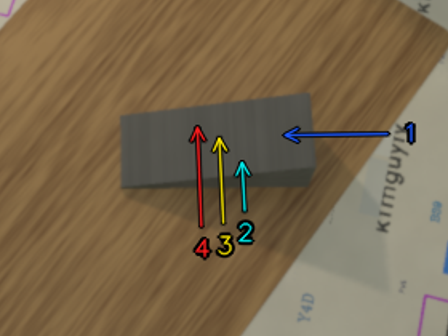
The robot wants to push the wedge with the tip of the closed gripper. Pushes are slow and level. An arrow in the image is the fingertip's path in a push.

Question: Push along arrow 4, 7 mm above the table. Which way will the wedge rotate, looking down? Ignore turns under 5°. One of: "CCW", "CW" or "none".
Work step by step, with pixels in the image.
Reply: The push goes from [201, 226] to [197, 127].
In the image, it goes mostly up.
The center of mass is at [240, 144].
The push's line passes left of the center of mass.
Pushing up, left of the center of mass, turns it clockwise.
Answer: CW
